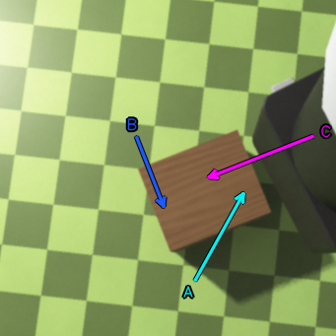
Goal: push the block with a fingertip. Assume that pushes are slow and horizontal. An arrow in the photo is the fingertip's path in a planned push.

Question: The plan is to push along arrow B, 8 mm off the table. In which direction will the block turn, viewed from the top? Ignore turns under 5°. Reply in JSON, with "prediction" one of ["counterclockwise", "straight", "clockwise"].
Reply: {"prediction": "counterclockwise"}
